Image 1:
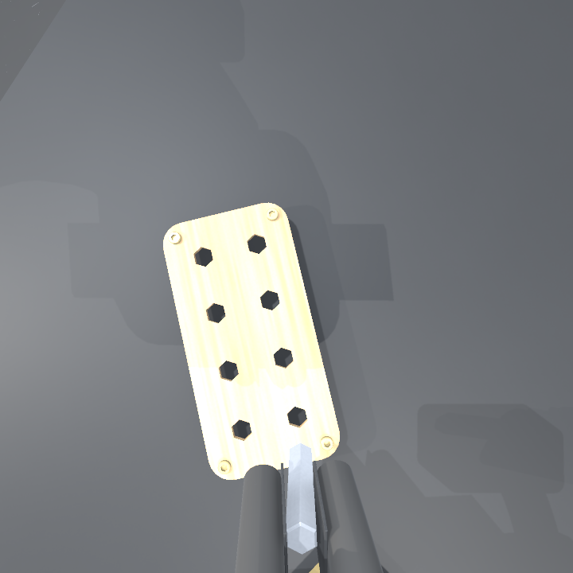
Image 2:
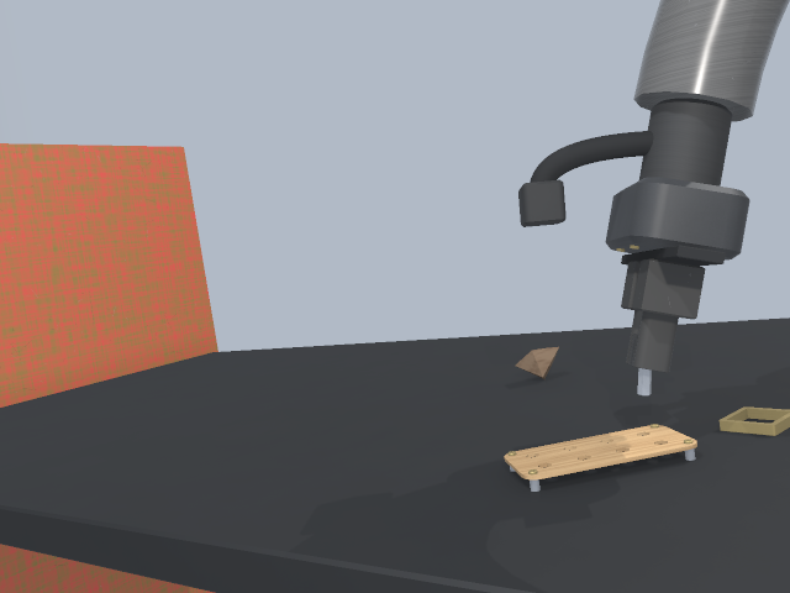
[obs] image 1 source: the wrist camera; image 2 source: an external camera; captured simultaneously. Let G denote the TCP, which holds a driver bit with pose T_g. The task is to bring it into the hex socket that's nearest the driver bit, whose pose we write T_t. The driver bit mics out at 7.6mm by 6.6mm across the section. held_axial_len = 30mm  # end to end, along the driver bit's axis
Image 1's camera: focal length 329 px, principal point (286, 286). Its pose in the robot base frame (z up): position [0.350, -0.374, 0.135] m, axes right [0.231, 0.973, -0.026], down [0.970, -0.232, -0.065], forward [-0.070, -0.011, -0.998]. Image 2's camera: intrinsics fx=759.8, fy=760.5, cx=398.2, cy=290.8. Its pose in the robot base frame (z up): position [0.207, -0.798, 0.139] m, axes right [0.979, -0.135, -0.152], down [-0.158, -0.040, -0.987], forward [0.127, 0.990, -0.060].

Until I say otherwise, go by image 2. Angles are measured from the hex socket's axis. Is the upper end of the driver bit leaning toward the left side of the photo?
No
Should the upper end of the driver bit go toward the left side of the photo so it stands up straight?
Yes
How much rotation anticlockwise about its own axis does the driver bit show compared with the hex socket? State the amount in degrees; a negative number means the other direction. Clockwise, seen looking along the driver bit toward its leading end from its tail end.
-11.0
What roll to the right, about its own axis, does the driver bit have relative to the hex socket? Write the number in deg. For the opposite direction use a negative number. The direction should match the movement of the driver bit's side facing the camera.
-11.0
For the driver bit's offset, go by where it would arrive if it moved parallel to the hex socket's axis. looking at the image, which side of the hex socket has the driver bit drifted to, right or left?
right
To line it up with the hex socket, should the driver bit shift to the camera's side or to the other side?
the camera's side
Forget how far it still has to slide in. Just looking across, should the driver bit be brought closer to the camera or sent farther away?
closer
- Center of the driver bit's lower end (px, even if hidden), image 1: (300, 453)
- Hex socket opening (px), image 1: (297, 417)
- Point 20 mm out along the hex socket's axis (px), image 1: (297, 438)
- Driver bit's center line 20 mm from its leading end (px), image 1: (301, 503)
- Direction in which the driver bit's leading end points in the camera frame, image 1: [0.04, -0.10, 0.99]
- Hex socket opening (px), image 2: (643, 433)
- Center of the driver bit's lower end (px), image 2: (644, 394)
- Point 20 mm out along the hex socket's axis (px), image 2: (638, 400)
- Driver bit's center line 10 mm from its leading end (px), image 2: (644, 377)
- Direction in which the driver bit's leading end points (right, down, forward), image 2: [-0.01, 1.00, 0.09]
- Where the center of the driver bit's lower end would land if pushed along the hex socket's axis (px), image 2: (649, 432)
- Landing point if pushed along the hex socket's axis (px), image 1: (299, 426)
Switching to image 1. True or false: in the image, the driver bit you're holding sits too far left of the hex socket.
False
